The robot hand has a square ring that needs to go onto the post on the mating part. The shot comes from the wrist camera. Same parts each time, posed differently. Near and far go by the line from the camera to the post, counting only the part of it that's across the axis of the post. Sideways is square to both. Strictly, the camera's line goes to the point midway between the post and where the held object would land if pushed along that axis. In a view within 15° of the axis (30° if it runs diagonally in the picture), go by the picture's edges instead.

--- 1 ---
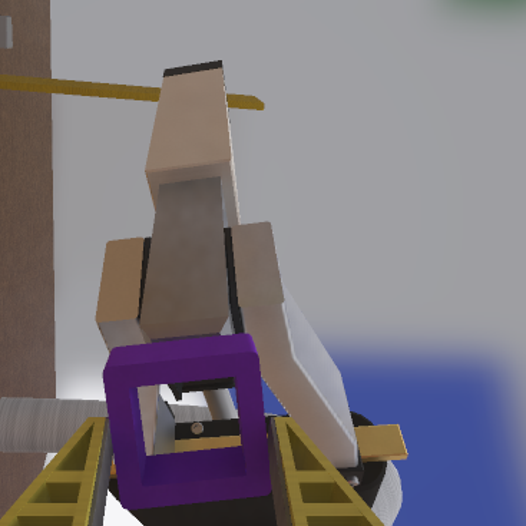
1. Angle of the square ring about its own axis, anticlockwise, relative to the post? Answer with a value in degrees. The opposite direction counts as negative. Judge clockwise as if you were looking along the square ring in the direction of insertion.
-3
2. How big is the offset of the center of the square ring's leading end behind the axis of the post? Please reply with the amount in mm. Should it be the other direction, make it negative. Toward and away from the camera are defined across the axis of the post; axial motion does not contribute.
5.0

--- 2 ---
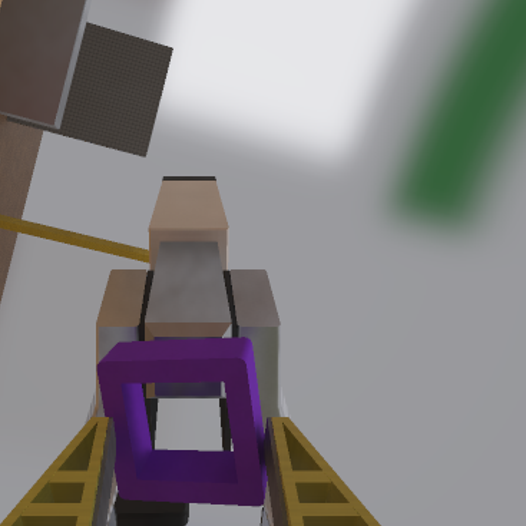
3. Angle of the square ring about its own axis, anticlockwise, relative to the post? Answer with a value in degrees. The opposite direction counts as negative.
9
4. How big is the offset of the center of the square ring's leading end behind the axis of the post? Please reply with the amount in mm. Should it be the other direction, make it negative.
4.7

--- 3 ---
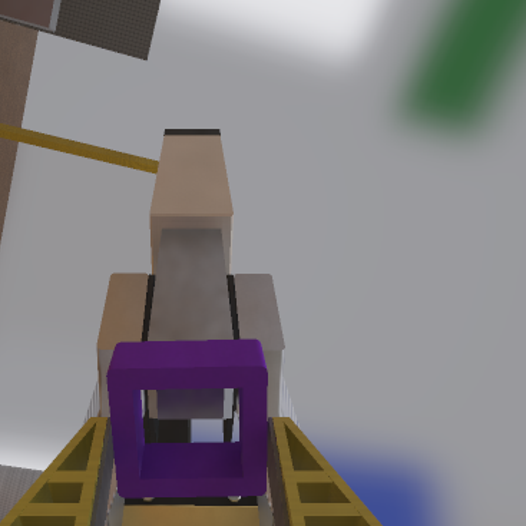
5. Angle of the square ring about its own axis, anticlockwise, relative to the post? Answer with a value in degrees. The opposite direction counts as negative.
2
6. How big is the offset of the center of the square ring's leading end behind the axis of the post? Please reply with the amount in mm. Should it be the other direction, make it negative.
-1.8

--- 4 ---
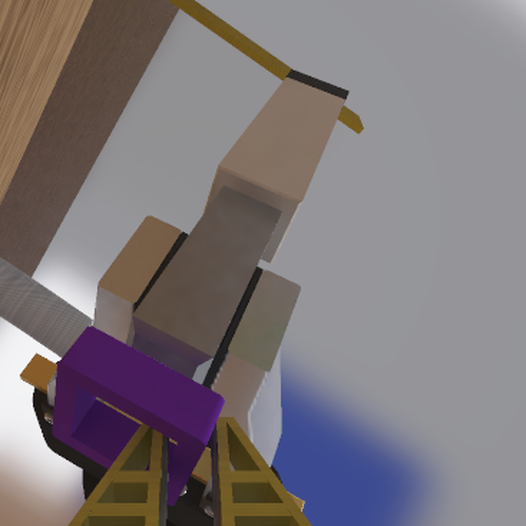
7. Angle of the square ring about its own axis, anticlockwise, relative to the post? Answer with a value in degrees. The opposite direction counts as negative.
0
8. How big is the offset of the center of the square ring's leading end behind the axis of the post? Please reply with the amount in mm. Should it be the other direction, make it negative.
0.2

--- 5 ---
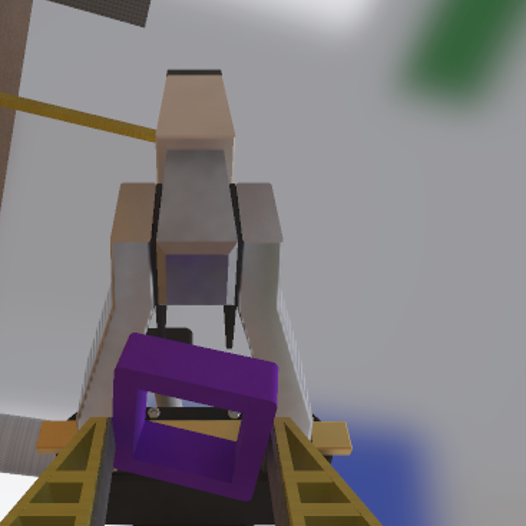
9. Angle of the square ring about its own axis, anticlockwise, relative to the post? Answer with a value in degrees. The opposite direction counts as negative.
-6
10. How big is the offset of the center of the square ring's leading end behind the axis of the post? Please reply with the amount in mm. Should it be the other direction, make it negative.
10.8
